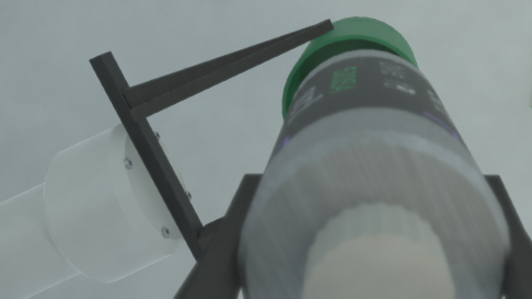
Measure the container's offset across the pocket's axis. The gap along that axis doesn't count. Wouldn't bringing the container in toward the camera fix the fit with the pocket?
No
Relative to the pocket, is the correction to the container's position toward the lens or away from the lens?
Away from the lens
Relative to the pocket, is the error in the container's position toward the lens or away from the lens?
Toward the lens
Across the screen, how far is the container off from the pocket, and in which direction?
4.7 mm to the right
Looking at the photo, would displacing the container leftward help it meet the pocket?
Yes
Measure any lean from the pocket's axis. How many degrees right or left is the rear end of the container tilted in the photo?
2° right.
